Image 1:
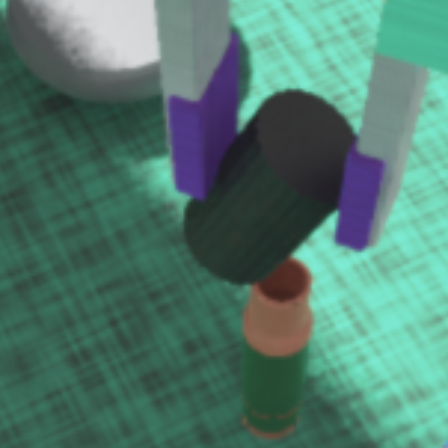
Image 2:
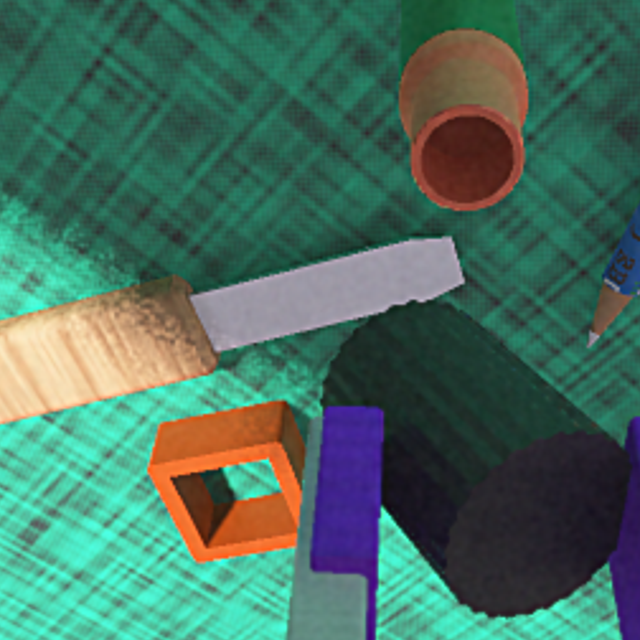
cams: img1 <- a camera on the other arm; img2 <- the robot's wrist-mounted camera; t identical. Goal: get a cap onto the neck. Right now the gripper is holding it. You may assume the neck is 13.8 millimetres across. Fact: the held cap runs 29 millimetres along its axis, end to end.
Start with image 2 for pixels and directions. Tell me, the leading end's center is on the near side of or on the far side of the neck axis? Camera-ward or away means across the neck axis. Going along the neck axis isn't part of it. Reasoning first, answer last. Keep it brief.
Image 2: leading end at (406, 387), neck at (467, 160)
Image 1: leading end at (231, 235), neck at (281, 279)
Let g be the gap along the axis, d the offset away from image 2's camera, and s the offset to the right in image 2
s ≈ -7.6 mm
In image 2 it looks 23.2 mm out along the axis: 0.44 g + 0.9 d + 0.05 s = 23.2
In image 1 it looks 7.4 mm out along the axis: 0.56 g - 0.81 d - 0.18 s = 7.4
Solving: g = 28.5 mm, d = 12.3 mm
Answer: Far side
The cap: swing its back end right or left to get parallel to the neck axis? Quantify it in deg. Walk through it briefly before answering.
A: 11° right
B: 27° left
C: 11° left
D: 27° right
Leading end at (406, 387)
20 mm back along its center line: (496, 479)
If it were straight, that would be at (404, 510)
The difference has a component of 92.2 px right
At about 10.24 px/mm, that's 92.2 / 10.24 = 9.0 mm
Its back end leans asin(9.0 / 20) = 27° that way, so its leading end points left
Answer: B
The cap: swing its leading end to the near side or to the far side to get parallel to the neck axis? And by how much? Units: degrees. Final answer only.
Near side, 6°
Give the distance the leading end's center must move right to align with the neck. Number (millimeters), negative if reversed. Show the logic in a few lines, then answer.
Leading end at (406, 387), neck at (467, 160)
Gap along the axis ≈ 28.6 mm
Pushed straight on, it lands at (407, 252)
Its miss has a component of 61.4 px left
Scale that way ≈ 8.04 px/mm
Offset = 61.4 / 8.04 = 7.6 mm
Answer: 7.6
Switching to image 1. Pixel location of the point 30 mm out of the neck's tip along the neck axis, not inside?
(289, 189)
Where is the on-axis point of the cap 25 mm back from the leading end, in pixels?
(299, 158)
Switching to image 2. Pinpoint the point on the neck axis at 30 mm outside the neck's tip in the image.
(476, 296)
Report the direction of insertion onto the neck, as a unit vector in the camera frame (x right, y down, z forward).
[0.03, -0.69, 0.72]
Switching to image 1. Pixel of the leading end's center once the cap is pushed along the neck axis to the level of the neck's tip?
(232, 316)
